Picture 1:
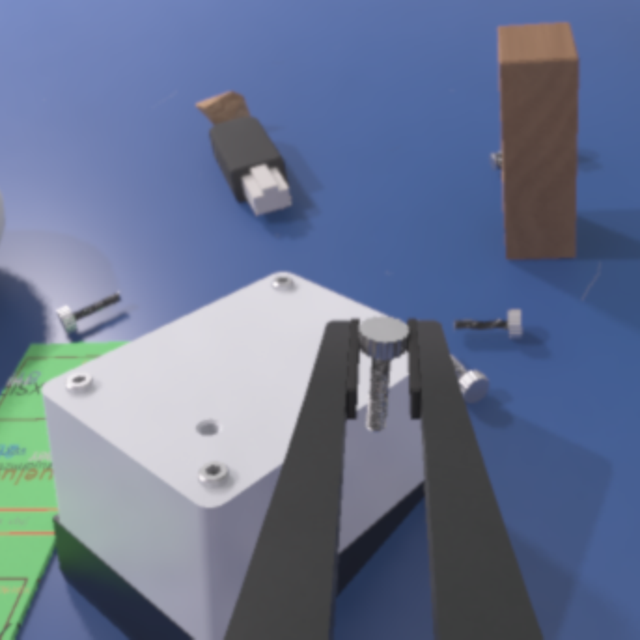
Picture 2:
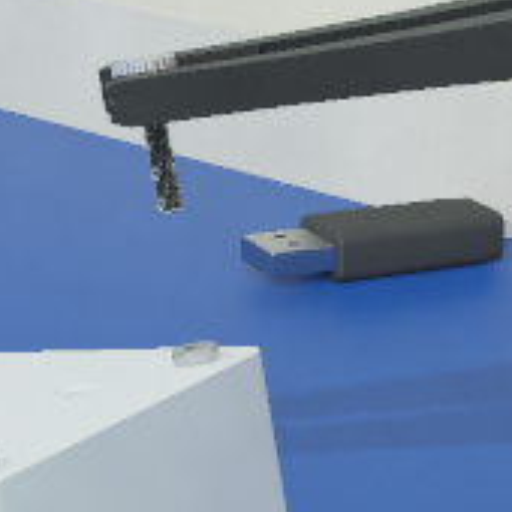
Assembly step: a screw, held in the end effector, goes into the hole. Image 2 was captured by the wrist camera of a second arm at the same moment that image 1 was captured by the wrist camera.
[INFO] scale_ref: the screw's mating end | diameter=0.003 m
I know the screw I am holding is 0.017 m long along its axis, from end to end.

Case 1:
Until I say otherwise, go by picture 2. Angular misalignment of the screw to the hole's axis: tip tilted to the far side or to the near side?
Near side

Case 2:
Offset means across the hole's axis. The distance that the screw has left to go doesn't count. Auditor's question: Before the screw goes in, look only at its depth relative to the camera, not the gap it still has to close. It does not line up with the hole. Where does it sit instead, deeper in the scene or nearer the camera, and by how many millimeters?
Deeper in the scene, 28.4 mm

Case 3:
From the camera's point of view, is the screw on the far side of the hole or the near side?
The far side
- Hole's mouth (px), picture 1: (209, 427)
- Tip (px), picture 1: (376, 426)
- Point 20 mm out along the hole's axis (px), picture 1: (203, 324)
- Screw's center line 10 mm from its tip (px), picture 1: (380, 369)
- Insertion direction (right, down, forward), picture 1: [-0.03, 0.93, 0.38]
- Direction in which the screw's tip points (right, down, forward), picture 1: [-0.07, 0.93, 0.37]
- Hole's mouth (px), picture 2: (76, 389)
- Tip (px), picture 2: (171, 211)
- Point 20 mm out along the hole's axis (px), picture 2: (40, 191)
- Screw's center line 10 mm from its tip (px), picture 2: (154, 120)
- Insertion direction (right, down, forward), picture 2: [0.14, 0.97, 0.21]
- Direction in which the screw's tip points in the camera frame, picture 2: [0.16, 0.97, 0.18]
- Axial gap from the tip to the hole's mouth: 11.7 mm
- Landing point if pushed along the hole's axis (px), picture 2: (188, 314)
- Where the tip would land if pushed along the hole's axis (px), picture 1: (373, 488)
